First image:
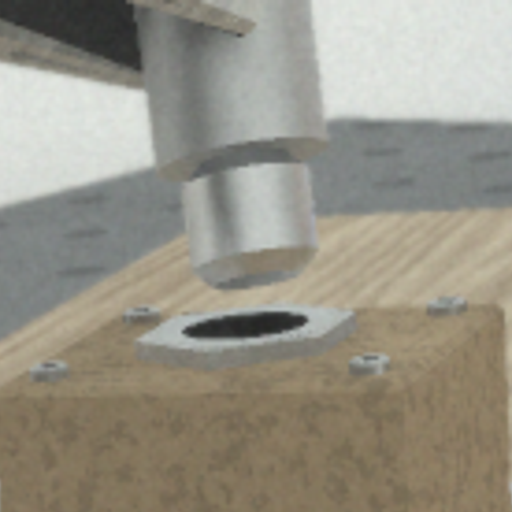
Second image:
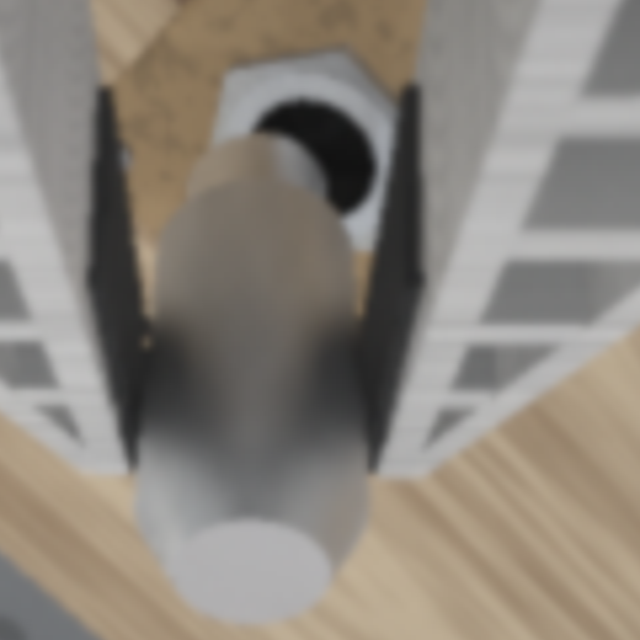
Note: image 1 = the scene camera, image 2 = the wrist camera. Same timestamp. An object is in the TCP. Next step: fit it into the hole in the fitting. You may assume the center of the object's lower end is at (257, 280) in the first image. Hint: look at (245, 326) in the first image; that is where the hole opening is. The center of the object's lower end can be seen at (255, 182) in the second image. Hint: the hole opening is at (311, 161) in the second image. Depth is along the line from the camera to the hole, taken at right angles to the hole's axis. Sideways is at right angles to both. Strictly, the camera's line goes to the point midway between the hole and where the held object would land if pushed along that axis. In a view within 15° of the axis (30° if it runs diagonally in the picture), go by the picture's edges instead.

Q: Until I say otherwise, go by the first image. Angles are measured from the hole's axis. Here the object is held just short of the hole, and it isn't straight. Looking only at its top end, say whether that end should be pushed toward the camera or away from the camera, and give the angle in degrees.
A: Toward the camera, 19°
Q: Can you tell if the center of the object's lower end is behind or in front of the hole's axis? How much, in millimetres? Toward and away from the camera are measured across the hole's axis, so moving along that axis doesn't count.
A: In front, 4 mm
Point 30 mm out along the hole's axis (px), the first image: (228, 65)
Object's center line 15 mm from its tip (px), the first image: (240, 151)
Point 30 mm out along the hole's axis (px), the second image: (213, 313)
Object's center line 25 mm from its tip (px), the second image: (253, 333)
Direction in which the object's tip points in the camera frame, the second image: [0.05, -0.74, 0.67]
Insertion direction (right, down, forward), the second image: [0.38, -0.66, 0.65]
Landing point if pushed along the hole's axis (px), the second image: (273, 156)
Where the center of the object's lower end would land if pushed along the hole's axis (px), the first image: (260, 331)
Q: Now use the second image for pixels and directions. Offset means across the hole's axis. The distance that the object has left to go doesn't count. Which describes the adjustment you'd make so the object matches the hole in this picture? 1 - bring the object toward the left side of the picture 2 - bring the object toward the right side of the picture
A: 2
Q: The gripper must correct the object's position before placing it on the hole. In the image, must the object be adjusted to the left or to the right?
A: To the right
